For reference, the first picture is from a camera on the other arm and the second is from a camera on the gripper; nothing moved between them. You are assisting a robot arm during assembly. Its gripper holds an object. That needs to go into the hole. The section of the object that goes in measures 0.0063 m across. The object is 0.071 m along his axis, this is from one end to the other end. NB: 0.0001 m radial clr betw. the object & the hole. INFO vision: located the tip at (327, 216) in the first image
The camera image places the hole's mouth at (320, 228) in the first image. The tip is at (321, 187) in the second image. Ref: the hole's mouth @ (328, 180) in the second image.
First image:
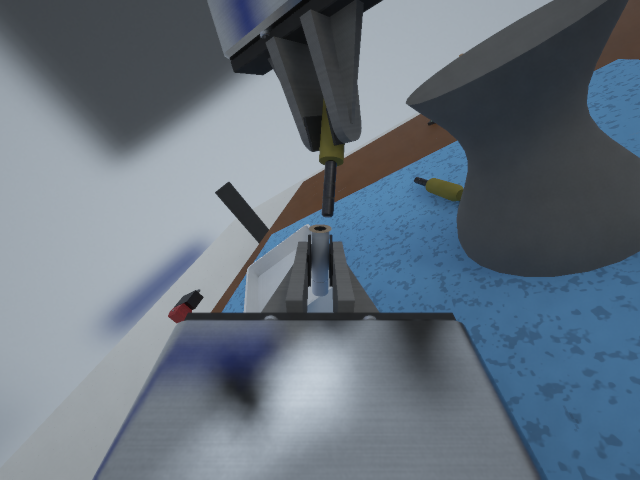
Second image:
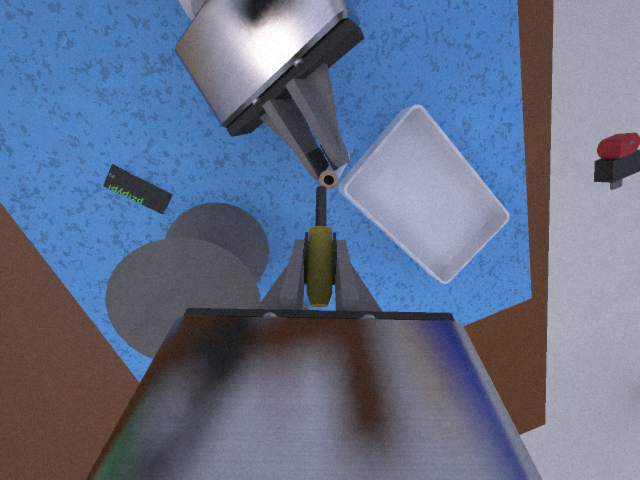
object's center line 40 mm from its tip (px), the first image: (332, 143)
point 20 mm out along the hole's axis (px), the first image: (320, 191)
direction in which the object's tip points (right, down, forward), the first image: [-0.07, 0.99, -0.09]
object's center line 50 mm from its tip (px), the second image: (320, 265)
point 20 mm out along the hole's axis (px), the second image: (319, 194)
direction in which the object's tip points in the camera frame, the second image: [0.02, -0.91, 0.42]
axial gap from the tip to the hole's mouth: 6.6 mm
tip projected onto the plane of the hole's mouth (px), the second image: (324, 183)
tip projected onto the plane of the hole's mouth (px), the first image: (327, 228)

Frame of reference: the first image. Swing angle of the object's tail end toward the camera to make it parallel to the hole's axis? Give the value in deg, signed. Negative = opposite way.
31

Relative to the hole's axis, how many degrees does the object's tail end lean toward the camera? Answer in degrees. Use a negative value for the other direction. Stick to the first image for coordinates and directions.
-31

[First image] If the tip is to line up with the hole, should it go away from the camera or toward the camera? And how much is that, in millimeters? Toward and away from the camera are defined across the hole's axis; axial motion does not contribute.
toward, 0.4 mm

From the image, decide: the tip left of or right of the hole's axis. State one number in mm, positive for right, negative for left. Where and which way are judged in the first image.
3.7

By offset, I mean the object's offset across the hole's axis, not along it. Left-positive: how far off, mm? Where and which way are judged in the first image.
-3.7 mm

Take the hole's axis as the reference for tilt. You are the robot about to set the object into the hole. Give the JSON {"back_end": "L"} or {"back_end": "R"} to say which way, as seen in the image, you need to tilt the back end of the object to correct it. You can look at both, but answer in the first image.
{"back_end": "L"}

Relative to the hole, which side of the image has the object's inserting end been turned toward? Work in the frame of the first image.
Left

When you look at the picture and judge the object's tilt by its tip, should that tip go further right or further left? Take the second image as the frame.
The tip should go further right.
